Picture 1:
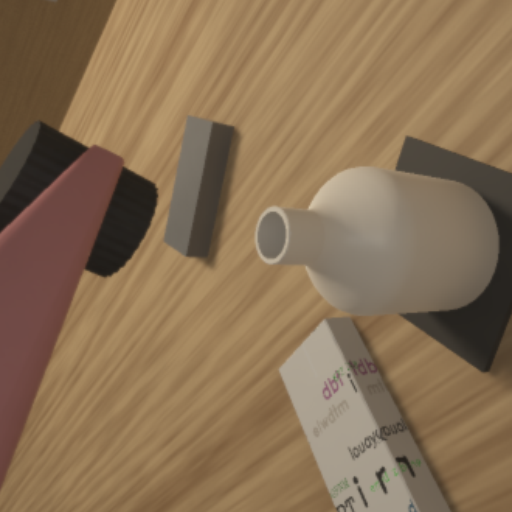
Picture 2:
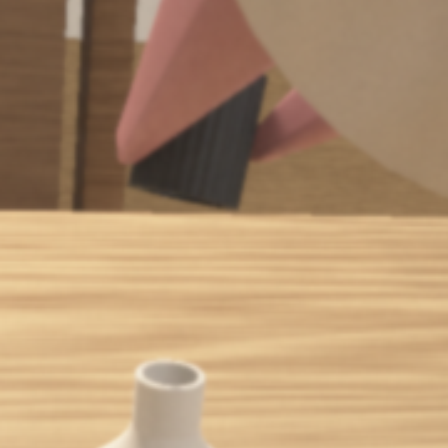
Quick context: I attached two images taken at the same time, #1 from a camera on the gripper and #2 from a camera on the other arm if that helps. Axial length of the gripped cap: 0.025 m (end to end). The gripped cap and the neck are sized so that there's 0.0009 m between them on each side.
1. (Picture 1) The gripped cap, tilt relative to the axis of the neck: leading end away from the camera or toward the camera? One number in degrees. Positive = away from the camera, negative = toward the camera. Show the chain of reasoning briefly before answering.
If it were straight, the gripped cap would be seen about 67° from end-on
It's seen about 70° from end-on
Its back end leans 70 - 67 = 3° away from the camera, so its leading end points toward the camera
Final answer: -3
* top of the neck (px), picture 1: (271, 235)
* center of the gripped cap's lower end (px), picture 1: (127, 228)
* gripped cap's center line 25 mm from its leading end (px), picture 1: (9, 171)
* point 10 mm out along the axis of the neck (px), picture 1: (238, 233)
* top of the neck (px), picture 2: (170, 374)
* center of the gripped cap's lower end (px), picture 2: (182, 198)
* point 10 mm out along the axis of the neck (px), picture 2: (174, 329)
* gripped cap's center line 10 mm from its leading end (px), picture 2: (194, 146)
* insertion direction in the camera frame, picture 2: [-0.08, 0.86, 0.50]
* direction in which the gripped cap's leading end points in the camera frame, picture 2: [-0.21, 0.96, 0.15]
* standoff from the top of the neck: 37.2 mm
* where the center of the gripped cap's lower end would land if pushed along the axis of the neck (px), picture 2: (166, 373)
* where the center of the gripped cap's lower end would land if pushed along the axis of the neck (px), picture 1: (269, 235)
